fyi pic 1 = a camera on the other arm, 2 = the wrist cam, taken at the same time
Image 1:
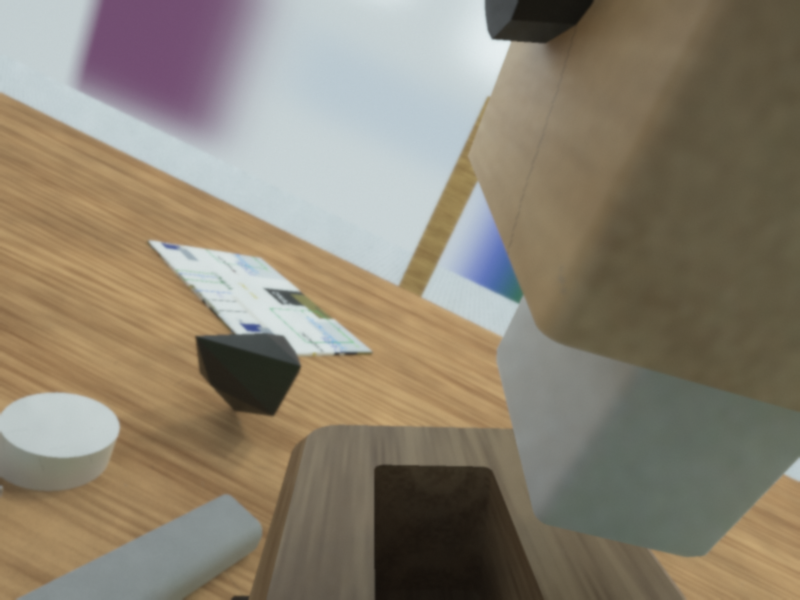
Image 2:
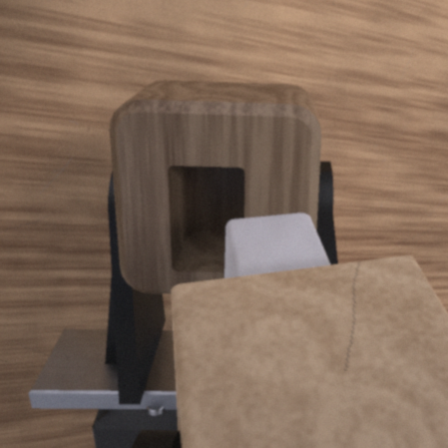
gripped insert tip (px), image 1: (578, 440)
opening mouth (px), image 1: (445, 526)
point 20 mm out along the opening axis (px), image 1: (461, 335)
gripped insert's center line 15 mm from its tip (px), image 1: (667, 305)
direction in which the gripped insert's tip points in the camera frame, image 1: [-0.30, 0.83, 0.47]
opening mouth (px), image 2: (207, 221)
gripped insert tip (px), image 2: (263, 262)
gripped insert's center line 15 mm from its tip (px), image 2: (284, 334)
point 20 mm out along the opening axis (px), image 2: (189, 278)
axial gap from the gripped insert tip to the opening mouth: 10.9 mm
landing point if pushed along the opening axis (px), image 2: (265, 232)
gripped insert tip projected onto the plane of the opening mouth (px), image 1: (562, 542)
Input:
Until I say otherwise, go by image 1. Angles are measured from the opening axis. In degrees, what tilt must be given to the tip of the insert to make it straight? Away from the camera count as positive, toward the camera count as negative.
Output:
-11°
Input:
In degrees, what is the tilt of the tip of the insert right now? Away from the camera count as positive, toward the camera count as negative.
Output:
+11°
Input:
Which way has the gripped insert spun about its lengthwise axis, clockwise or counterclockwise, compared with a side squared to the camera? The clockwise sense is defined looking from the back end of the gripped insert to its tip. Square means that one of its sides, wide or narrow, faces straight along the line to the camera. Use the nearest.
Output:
counterclockwise
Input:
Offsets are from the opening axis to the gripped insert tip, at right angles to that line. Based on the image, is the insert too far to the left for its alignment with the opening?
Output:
No
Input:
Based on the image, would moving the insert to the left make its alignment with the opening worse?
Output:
No
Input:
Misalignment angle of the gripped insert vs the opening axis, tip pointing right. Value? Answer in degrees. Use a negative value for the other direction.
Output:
-18
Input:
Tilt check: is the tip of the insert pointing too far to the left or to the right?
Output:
left
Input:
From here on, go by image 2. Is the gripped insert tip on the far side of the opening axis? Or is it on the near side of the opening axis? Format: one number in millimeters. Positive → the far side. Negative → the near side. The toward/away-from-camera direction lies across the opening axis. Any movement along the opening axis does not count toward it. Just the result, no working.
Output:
0.3
